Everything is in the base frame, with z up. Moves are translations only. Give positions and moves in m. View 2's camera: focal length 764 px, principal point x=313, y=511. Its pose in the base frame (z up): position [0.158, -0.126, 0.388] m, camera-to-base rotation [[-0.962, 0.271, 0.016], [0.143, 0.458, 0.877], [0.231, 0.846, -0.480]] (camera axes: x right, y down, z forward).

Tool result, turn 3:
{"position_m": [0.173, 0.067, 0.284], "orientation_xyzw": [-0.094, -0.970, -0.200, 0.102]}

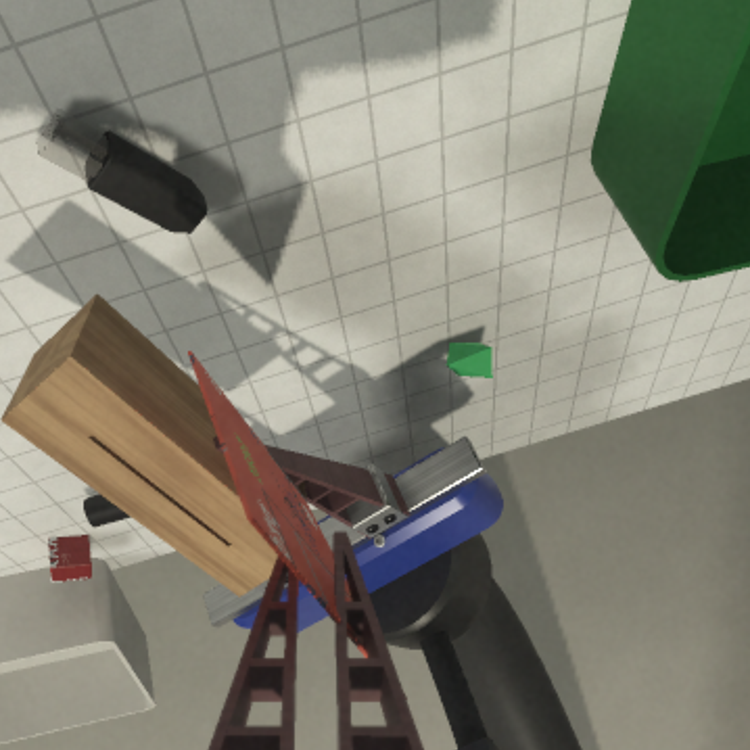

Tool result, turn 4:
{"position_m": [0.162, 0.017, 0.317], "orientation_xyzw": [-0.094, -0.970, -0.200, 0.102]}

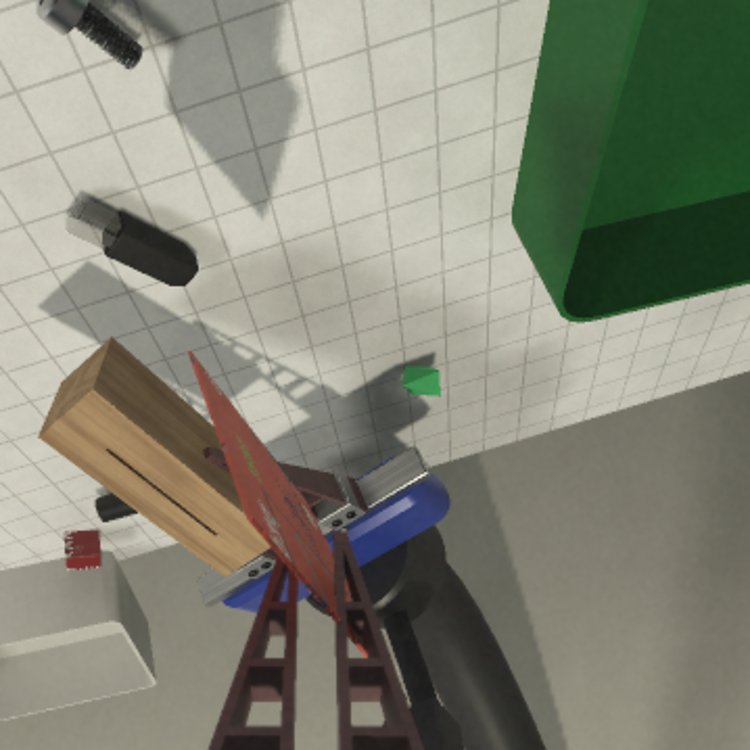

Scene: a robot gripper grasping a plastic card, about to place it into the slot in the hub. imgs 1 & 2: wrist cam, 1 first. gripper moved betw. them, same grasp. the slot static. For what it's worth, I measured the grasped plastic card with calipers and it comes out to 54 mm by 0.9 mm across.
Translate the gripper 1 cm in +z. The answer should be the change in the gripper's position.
[0.000, 0.000, 0.010]
